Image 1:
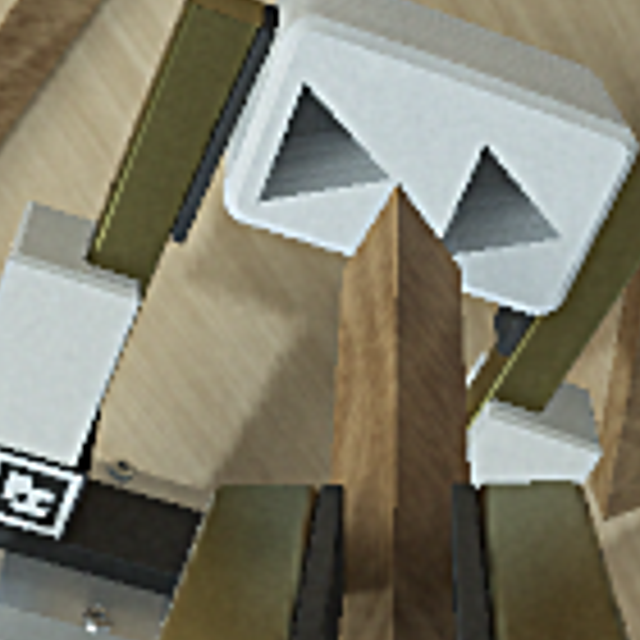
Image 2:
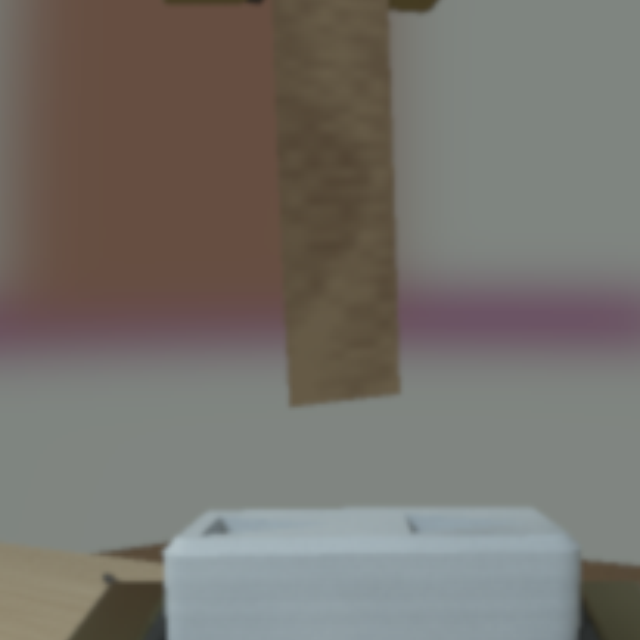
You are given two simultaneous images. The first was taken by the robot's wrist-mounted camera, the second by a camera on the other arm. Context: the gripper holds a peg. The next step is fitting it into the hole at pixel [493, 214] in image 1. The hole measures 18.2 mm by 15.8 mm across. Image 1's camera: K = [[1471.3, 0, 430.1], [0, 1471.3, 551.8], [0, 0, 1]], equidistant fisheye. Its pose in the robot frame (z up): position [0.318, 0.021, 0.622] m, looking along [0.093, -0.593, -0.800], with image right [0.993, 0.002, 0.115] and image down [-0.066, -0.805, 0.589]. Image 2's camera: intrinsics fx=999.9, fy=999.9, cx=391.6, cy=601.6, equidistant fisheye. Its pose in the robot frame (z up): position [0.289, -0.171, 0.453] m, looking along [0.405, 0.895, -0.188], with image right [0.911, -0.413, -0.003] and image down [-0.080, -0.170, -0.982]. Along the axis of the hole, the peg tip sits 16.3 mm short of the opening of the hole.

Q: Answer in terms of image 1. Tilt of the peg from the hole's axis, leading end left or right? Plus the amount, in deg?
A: Right, 7°
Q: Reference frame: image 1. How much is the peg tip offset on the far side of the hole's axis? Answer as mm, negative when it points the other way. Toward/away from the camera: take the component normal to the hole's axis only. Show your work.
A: Image 1: leading end at (400, 240), hole at (493, 214)
Image 2: leading end at (332, 396), hole at (448, 522)
Let g be the gap along the axis, d the offset away from image 1's camera, and s the offset to the right in image 1
s ≈ -12.5 mm
In image 1 it looks -0.6 mm out along the axis: 0.43 g + 0.9 d + 0.06 s = -0.6
In image 2 it looks 15.8 mm out along the axis: 0.99 g - 0.1 d + 0.09 s = 15.8
Solving: g = 16.3 mm, d = -7.6 mm
Final answer: -7.6
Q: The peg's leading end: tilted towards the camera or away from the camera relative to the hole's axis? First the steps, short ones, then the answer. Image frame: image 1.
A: If it were straight, the peg would be seen about 26° from end-on
It's seen about 33° from end-on
Its back end leans 33 - 26 = 7° away from the camera, so its leading end points towards the camera
Final answer: Towards
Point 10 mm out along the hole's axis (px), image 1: (504, 245)
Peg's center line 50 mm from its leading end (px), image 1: (398, 522)
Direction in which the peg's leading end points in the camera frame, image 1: [-0.01, -0.71, 0.70]
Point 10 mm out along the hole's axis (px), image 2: (448, 444)
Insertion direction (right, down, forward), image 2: [0.01, 0.98, 0.21]
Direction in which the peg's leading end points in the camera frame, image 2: [0.03, 0.93, 0.37]
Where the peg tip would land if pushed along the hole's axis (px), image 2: (334, 525)
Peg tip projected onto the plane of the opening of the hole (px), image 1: (390, 188)
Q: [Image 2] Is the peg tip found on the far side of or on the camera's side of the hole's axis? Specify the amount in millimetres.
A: Camera's side, 1.8 mm
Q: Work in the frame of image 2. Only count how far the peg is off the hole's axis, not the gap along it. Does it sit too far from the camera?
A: No.
